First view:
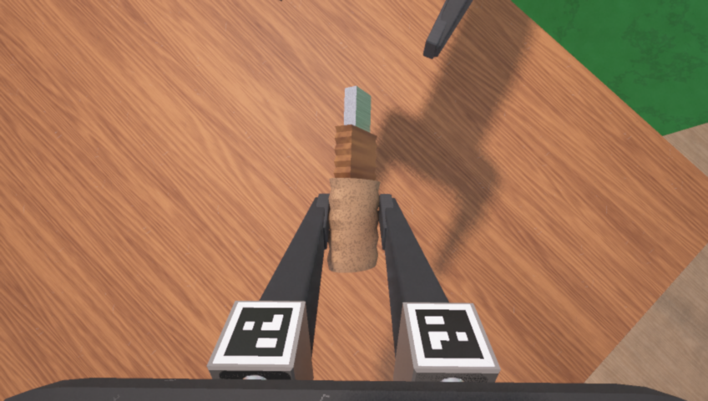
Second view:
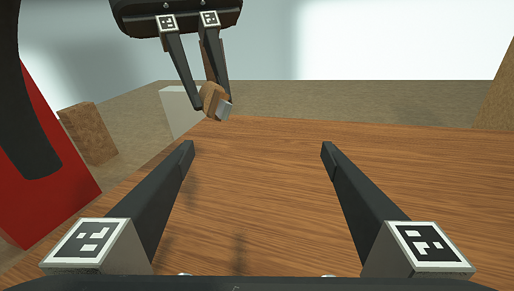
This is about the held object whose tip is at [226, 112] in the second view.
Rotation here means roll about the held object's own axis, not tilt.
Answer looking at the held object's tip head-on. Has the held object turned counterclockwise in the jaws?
No
